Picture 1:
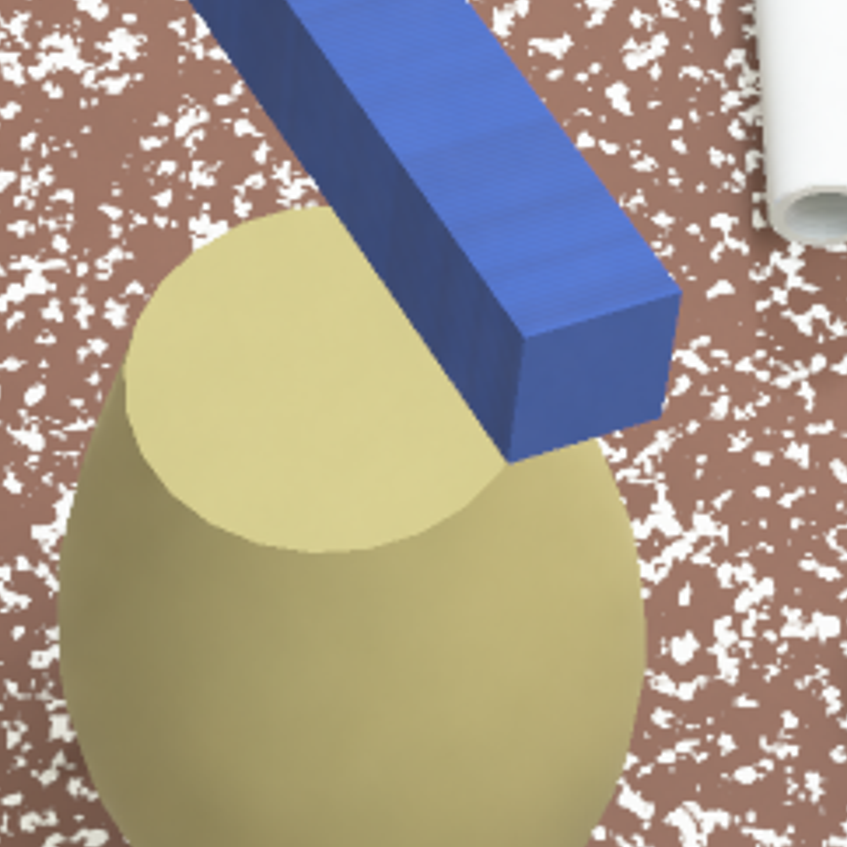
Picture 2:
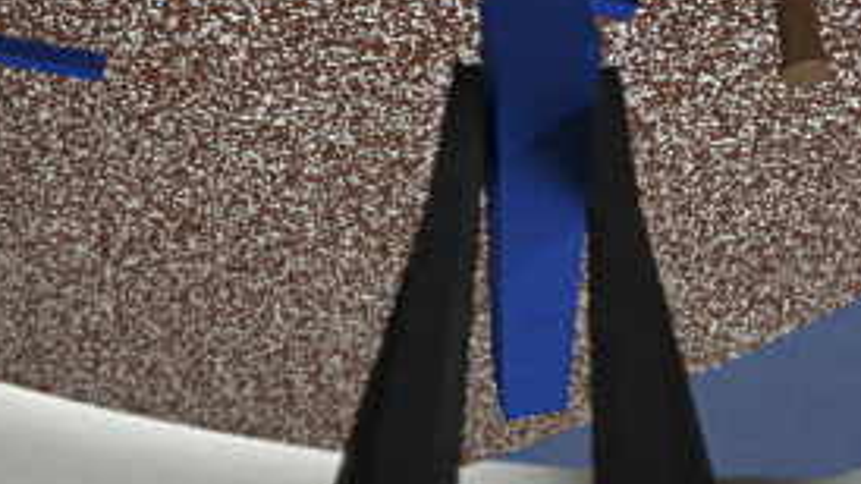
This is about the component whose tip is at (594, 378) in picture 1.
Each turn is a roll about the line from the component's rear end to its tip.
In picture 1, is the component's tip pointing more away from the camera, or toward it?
toward
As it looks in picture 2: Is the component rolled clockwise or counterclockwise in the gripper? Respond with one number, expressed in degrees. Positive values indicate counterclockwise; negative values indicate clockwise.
13.8
